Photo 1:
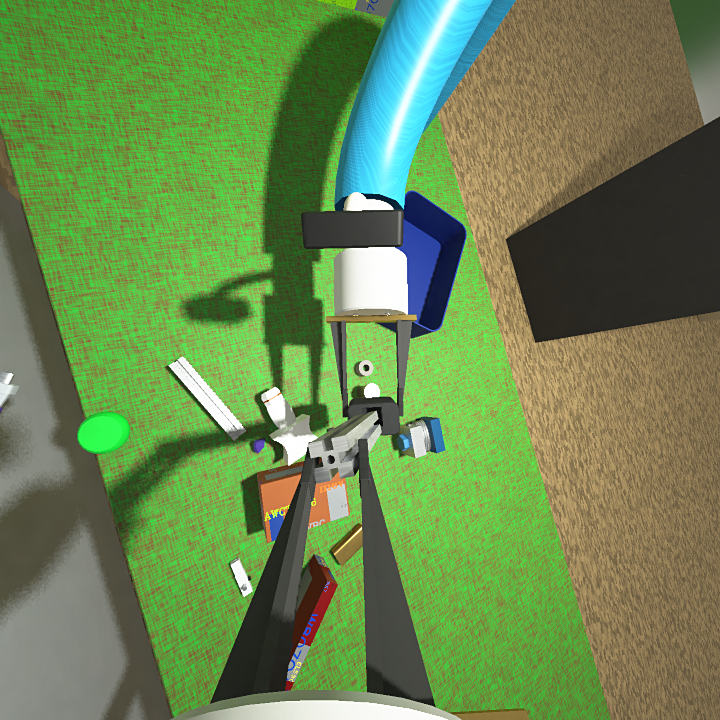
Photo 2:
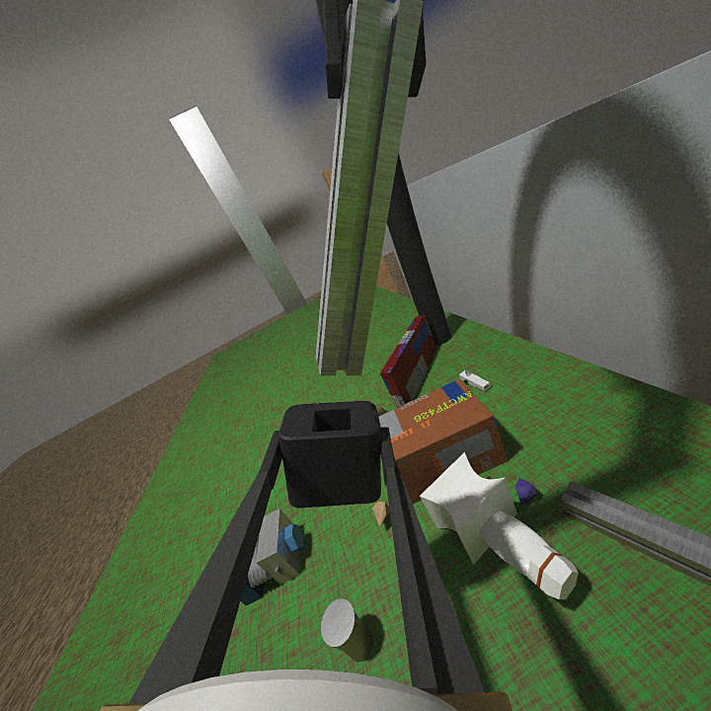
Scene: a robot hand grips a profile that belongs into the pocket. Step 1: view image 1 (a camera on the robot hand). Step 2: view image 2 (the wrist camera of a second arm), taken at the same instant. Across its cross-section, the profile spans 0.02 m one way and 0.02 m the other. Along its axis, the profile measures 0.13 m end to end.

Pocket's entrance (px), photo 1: [372, 417]
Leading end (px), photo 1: [368, 423]
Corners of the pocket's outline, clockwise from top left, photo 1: [362, 407], [381, 406], [383, 426], [363, 427]
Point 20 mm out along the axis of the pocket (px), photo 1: [373, 421]
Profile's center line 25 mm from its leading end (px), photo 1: [364, 427]
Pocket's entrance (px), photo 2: [332, 419]
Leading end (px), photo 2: [337, 365]
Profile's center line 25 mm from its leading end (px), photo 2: [343, 319]
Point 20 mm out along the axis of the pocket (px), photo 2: [329, 387]
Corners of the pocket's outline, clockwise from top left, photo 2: [314, 410], [350, 408], [351, 429], [311, 432]
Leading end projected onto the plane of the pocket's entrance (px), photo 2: [340, 419]
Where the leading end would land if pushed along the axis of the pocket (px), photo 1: [367, 417]
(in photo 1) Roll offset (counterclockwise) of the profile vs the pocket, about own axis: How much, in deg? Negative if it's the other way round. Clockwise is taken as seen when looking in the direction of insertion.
11
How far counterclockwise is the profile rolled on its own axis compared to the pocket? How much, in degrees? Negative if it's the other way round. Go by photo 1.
11
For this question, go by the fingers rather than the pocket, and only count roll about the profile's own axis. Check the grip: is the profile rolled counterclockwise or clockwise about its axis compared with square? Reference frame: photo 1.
Counterclockwise
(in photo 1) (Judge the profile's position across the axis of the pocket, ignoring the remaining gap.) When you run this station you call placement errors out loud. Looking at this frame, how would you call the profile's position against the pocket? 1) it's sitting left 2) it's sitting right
1
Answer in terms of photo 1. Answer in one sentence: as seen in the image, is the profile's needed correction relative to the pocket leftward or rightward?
Its needed correction is rightward.
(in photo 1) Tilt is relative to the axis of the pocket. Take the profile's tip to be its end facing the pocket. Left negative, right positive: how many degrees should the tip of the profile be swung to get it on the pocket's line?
-10°
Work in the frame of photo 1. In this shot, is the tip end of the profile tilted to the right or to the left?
It's tilted to the right.
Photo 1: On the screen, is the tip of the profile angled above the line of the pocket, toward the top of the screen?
No
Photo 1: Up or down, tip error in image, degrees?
Down 4°
